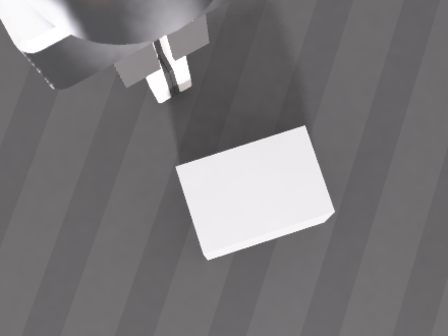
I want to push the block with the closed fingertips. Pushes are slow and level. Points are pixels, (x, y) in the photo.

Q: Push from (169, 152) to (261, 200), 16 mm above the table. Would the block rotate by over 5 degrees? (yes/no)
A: yes
